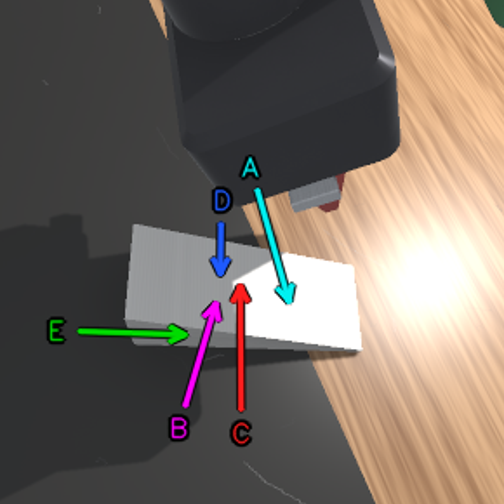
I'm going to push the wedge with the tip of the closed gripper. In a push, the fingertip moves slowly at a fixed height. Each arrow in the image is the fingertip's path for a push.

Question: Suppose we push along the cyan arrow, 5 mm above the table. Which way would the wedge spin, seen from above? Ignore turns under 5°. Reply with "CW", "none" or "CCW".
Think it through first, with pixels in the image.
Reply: The push goes from (257, 190) to (288, 300).
In the image, it goes mostly down.
The center of mass is at (216, 294). Projected to the push's height, it's at (215, 300).
The push's line passes right of the center of mass.
Pushing down, right of the center of mass, turns it clockwise.
Answer: CW
